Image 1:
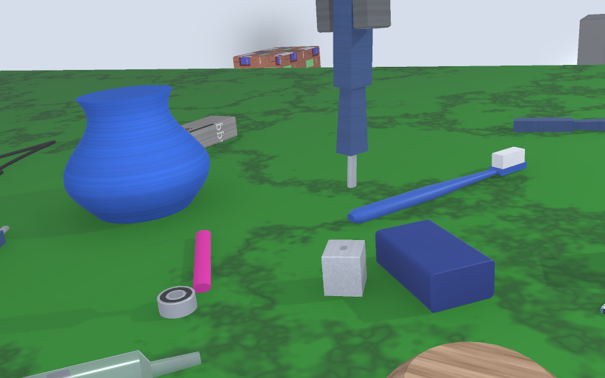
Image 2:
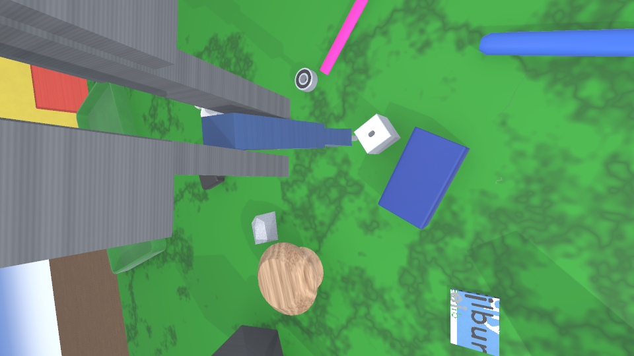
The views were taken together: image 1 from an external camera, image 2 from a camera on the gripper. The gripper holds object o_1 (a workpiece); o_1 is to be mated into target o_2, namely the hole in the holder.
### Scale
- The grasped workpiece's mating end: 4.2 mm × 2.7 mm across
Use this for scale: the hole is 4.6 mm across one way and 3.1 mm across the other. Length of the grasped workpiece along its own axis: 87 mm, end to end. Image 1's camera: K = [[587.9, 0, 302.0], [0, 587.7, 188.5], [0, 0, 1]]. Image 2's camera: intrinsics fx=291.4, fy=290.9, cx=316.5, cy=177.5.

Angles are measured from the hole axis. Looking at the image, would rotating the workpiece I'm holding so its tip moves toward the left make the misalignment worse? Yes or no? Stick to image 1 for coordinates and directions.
Yes
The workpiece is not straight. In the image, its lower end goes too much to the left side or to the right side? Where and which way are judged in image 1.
left
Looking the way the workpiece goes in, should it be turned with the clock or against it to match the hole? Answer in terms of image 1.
Against it
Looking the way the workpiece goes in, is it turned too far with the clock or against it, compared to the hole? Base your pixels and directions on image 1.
With it
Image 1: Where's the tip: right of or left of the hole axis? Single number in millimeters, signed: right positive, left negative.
+5
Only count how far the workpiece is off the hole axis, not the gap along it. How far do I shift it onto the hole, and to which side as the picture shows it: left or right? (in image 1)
5 mm to the left
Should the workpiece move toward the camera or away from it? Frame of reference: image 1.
away
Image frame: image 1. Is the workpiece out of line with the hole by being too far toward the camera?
Yes
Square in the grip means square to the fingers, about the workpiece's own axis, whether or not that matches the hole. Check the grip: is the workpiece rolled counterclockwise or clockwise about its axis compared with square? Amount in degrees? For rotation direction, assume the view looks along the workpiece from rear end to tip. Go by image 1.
Can't tell exactly from this view: somewhere between 10.0° clockwise and 23.0° counterclockwise. A closer look or another angle would help.
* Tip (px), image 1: (351, 186)
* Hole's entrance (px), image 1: (343, 247)
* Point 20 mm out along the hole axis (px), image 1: (340, 204)
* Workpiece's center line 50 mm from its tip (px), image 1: (352, 63)
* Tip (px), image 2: (354, 138)
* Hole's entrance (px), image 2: (371, 133)
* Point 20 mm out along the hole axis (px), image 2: (357, 130)
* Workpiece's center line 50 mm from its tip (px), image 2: (298, 136)
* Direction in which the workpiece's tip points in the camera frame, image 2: [0.52, -0.10, 0.85]
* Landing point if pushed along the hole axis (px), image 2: (375, 141)
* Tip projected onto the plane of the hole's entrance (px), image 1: (355, 248)
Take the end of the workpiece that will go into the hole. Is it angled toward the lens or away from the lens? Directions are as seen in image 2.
Away from the lens
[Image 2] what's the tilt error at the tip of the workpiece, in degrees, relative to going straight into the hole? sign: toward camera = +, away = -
-2.6°
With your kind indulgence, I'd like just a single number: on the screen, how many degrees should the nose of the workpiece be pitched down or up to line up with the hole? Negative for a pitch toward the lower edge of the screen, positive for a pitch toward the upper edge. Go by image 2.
-2.6°
